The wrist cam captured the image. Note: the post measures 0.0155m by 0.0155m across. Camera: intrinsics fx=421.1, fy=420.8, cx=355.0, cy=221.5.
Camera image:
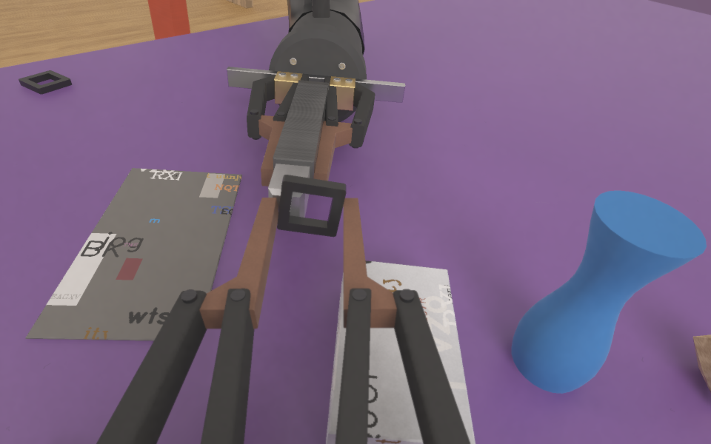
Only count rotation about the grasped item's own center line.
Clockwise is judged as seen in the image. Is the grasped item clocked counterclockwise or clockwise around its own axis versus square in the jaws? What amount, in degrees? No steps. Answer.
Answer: Clockwise, 10°
